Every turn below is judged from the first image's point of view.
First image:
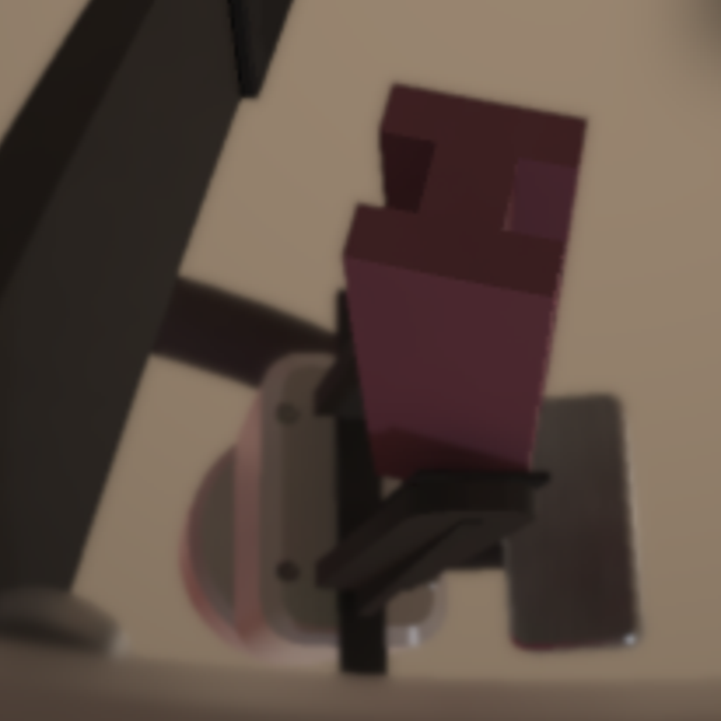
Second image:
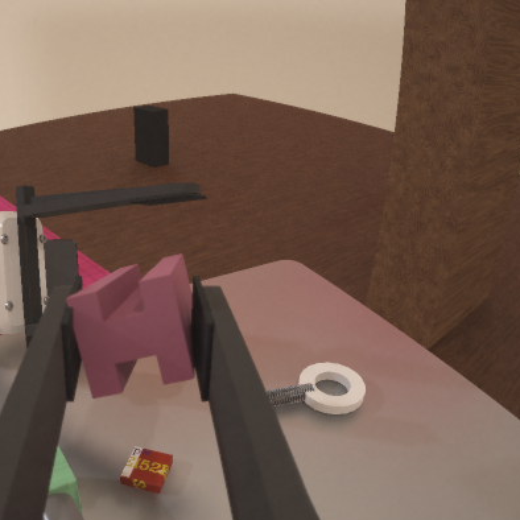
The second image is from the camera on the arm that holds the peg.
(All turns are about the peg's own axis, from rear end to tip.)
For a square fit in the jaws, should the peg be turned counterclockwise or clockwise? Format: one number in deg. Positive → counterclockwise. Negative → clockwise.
14
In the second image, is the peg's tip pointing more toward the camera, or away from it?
away
